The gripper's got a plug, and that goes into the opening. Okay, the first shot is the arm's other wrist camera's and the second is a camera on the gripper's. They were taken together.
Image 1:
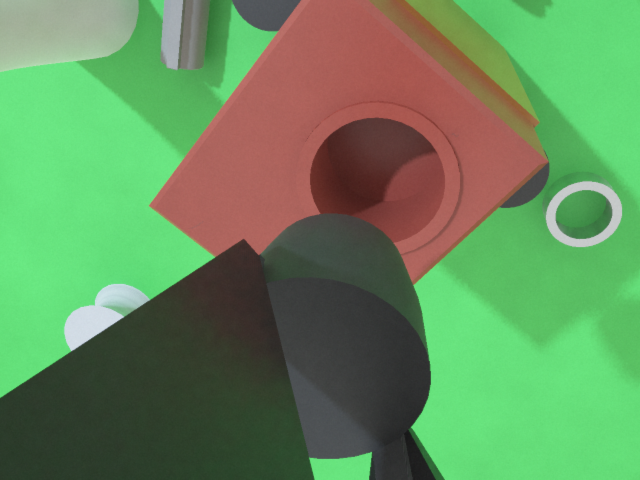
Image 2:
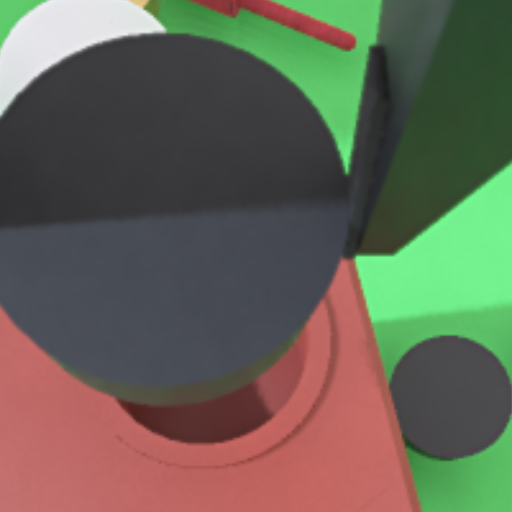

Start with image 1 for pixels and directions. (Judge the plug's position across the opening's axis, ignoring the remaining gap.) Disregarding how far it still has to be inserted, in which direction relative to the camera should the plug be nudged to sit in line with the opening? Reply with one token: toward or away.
toward

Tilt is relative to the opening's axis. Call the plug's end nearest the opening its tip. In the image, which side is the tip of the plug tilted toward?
Left

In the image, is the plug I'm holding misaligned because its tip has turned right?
No
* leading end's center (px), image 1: [334, 277]
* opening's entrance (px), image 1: [376, 183]
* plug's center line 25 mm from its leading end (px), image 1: [317, 362]
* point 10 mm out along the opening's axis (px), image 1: [372, 199]
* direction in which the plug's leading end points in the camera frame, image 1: [0.12, -0.46, 0.88]
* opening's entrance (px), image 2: [203, 339]
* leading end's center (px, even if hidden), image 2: [173, 291]
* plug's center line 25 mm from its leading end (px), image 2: [163, 212]
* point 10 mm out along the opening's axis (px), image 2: [199, 323]
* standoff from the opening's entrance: 42.9 mm
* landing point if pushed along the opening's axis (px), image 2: [197, 366]
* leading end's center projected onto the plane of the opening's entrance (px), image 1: [360, 190]
